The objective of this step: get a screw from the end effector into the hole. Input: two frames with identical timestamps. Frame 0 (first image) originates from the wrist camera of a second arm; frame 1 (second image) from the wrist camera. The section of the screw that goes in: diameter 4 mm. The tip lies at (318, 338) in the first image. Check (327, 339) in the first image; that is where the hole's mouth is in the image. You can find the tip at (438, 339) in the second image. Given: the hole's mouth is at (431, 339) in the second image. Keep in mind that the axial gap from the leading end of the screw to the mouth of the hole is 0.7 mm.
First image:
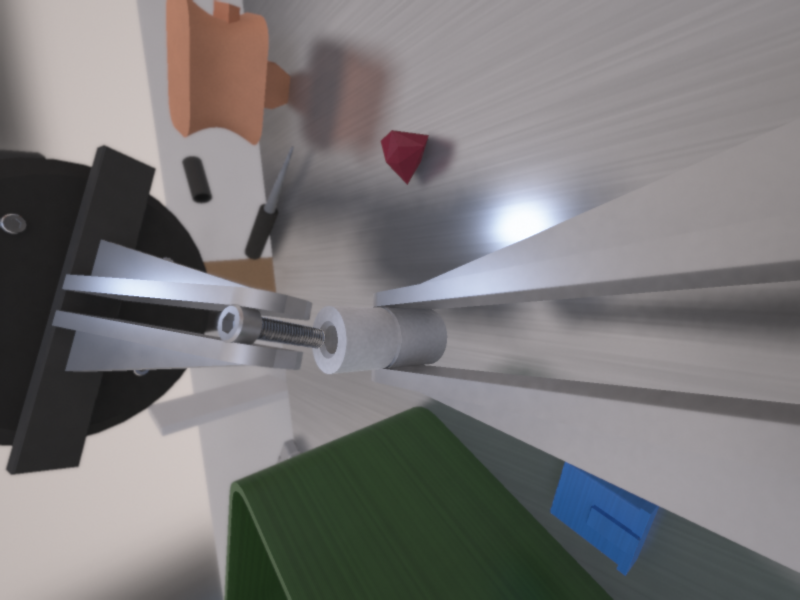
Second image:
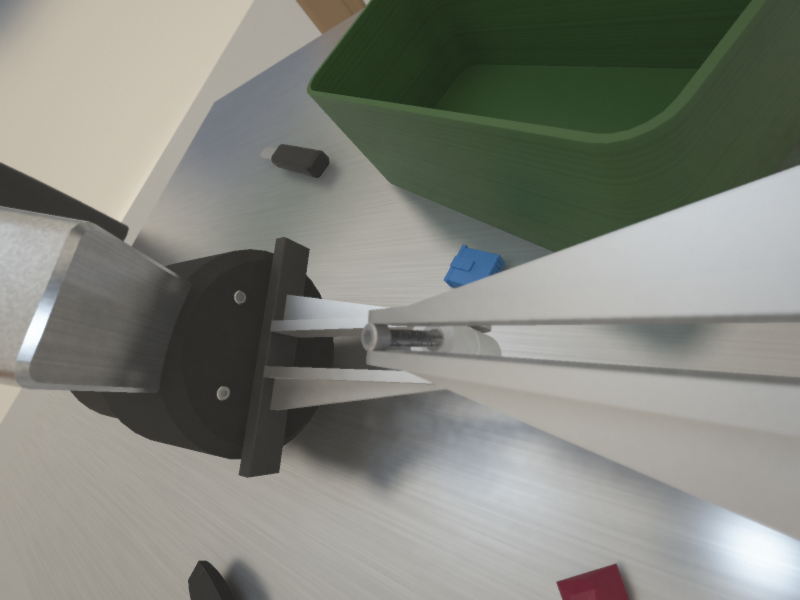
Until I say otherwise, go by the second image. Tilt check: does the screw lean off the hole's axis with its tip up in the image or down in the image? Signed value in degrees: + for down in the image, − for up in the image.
-13
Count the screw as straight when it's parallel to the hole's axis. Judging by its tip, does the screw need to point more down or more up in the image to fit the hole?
down
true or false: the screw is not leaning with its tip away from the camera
true
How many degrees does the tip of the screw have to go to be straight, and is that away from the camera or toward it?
13°, away from the camera
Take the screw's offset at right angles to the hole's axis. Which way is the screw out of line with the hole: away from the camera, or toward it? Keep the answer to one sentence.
It is out of line toward the camera.
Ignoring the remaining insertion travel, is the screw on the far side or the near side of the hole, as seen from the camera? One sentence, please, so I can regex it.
It is on the near side.
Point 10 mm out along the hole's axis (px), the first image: (278, 341)
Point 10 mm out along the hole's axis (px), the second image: (407, 330)
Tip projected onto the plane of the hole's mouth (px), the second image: (439, 339)
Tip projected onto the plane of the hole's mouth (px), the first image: (321, 338)
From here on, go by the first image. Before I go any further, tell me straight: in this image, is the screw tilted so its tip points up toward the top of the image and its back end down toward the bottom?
No
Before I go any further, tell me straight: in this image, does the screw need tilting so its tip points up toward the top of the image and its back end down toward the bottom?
Yes
